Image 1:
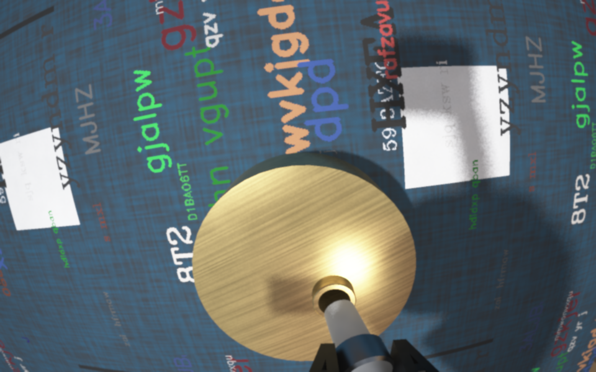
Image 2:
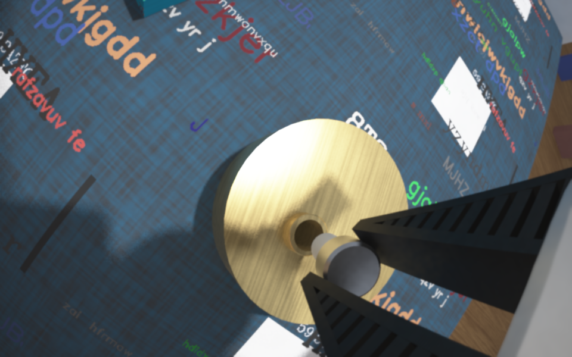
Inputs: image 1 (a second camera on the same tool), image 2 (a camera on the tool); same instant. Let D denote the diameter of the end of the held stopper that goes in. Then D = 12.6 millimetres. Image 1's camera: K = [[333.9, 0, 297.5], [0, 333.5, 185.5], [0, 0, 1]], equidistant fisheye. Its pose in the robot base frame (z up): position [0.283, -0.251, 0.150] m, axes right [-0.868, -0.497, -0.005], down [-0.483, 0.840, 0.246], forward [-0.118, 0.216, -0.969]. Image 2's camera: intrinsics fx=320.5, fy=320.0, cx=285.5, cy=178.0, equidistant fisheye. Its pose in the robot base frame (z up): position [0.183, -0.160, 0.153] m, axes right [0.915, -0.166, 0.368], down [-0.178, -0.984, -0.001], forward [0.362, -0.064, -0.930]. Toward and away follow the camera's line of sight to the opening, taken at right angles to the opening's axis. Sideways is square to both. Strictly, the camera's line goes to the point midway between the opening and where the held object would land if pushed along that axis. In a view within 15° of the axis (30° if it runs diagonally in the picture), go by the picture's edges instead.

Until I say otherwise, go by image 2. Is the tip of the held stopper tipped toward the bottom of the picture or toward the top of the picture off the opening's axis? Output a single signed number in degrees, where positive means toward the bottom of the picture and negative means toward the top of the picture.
-7
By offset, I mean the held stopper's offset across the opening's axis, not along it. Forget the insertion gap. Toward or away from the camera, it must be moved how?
Toward the camera
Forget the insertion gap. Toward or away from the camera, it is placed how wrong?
Too far away from the camera
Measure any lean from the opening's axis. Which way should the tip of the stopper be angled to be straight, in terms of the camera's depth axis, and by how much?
Toward the camera, 12°
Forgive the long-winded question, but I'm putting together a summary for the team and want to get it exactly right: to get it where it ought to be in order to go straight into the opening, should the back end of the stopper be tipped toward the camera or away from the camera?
Away
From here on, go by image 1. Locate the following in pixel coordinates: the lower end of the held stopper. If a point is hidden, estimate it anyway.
(339, 311)
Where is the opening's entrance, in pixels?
(334, 302)
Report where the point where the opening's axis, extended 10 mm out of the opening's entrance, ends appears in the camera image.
(336, 317)
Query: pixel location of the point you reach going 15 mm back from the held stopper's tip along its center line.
(352, 341)
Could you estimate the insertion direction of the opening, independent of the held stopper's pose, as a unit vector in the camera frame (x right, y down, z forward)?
[0.01, -0.25, 0.97]
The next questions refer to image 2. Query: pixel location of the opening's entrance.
(309, 235)
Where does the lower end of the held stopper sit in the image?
(326, 248)
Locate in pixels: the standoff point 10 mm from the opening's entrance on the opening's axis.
(320, 239)
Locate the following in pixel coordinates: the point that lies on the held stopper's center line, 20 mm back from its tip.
(342, 262)
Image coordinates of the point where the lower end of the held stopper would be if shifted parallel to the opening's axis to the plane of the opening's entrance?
(312, 242)
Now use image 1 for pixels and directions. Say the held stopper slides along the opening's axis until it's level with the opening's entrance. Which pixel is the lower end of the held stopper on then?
(336, 295)
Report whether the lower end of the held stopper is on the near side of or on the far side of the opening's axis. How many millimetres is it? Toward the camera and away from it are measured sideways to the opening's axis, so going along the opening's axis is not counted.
3 mm to the near side
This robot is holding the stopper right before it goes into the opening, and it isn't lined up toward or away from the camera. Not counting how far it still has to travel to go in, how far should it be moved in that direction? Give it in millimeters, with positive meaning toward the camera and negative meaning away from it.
-3 mm
